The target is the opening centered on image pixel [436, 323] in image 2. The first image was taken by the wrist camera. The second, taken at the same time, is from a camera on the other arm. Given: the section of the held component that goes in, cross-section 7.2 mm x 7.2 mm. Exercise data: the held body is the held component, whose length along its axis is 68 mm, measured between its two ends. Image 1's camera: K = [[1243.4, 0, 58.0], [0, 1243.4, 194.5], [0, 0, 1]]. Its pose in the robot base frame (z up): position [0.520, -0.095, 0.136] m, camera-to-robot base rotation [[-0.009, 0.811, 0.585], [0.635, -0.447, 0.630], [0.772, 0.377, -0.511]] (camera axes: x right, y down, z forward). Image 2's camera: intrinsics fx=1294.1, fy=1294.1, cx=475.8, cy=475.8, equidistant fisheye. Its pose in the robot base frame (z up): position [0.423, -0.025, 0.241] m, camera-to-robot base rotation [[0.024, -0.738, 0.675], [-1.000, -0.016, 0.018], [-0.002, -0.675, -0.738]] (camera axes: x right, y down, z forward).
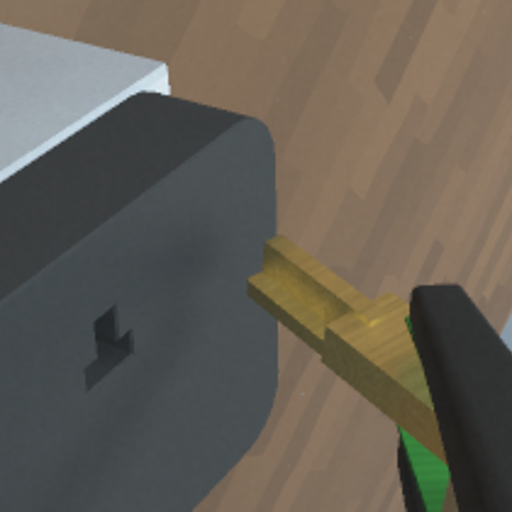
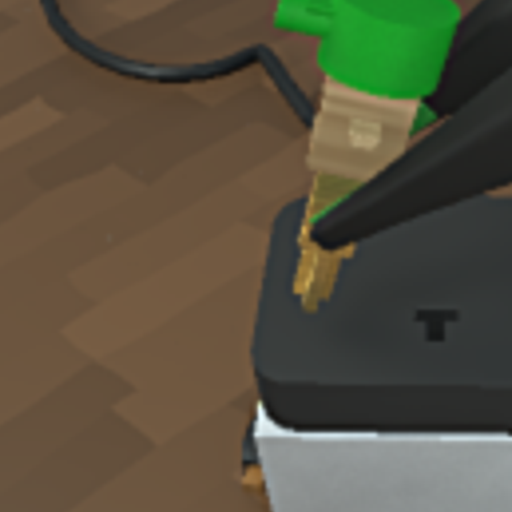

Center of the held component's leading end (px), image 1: (270, 260)
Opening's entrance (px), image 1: (108, 344)
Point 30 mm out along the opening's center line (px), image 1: (352, 446)
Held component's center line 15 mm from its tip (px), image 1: (359, 328)
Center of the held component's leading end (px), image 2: (310, 300)
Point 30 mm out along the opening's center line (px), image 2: (431, 213)
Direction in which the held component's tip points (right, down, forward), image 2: [-0.29, 0.63, 0.72]
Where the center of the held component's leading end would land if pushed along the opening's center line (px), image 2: (313, 320)
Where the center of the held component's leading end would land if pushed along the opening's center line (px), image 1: (228, 246)

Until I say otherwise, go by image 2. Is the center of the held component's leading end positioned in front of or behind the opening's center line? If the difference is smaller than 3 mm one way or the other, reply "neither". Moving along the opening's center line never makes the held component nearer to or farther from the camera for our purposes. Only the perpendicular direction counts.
Behind

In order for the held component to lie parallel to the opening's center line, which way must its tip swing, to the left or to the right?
Right

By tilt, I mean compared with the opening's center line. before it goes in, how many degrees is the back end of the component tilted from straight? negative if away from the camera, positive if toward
-4.8°

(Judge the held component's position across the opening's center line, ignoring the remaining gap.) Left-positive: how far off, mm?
23.9 mm

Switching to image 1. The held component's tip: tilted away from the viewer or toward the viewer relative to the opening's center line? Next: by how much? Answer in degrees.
Away, 8.1°
